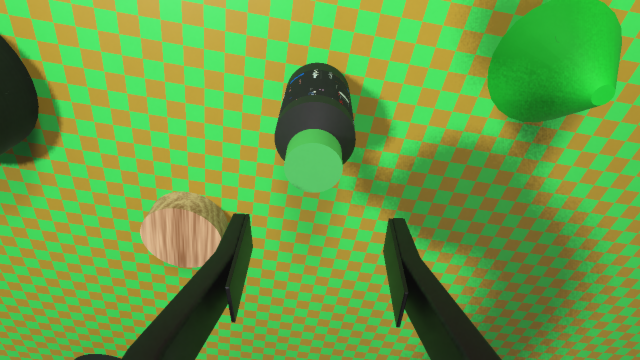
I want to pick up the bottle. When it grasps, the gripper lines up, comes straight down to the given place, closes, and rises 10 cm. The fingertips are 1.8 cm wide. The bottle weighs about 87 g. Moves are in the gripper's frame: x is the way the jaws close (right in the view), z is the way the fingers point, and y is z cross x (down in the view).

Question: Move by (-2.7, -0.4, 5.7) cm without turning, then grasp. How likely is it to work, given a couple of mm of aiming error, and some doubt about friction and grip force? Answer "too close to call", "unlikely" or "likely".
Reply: unlikely

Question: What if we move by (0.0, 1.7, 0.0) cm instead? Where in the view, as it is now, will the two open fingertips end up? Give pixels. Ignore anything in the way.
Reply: (254, 259) and (380, 263)

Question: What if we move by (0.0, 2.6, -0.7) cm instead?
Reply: (253, 285) and (380, 289)
